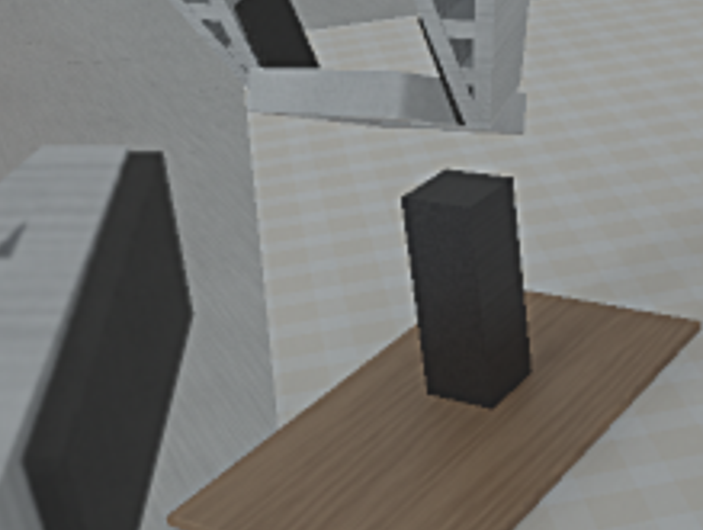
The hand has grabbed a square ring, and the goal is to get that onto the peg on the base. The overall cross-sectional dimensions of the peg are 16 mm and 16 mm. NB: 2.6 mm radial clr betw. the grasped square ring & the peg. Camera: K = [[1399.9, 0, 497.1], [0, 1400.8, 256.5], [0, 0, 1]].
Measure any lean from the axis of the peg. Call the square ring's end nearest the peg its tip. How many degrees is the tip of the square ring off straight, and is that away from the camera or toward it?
21°, toward the camera
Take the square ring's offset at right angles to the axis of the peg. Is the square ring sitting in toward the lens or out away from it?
in
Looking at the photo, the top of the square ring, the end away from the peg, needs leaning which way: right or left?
left
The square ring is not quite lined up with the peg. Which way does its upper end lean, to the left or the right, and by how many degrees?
To the right, 12°
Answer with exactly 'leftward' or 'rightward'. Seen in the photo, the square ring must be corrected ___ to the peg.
rightward
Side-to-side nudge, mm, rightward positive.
11 mm
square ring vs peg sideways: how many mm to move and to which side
11 mm, right
